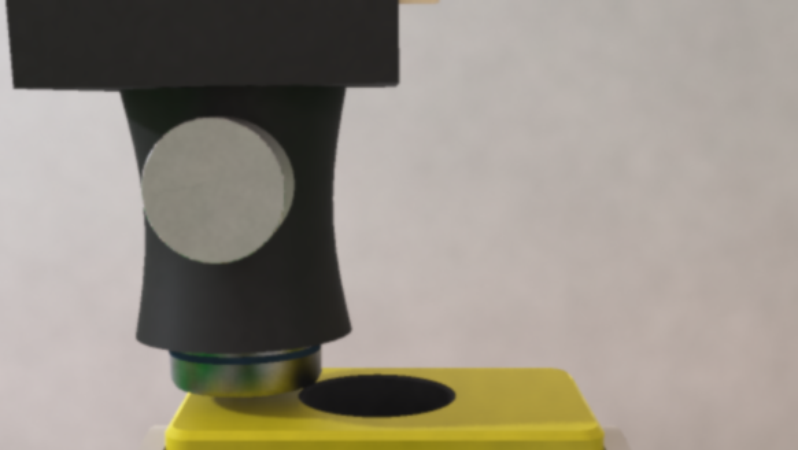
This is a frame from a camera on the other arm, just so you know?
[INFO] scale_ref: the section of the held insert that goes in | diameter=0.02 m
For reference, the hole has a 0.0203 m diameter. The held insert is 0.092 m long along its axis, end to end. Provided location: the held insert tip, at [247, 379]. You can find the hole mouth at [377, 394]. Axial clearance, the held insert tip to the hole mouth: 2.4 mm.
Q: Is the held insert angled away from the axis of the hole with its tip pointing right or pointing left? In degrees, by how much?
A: right, 1°

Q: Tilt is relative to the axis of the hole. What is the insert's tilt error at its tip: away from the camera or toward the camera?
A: The tip is off by 2° toward the camera.

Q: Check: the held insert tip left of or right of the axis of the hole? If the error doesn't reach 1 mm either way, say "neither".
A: left

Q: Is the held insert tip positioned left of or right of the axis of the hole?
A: left
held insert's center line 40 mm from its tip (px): [233, 67]
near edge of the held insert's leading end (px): [243, 397]
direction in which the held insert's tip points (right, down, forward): [0.02, 0.97, 0.24]
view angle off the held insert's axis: 77°
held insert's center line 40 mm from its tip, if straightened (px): [236, 67]
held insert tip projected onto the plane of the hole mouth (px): [247, 396]
